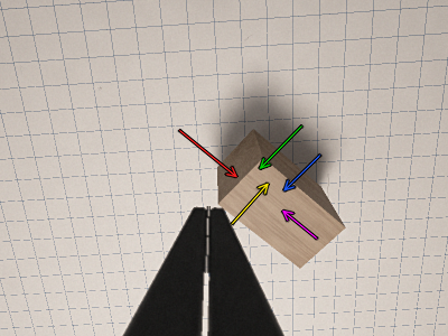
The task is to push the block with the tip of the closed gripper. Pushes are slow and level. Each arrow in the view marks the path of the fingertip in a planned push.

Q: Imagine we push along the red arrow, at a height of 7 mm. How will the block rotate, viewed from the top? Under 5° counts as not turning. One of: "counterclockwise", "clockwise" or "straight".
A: counterclockwise
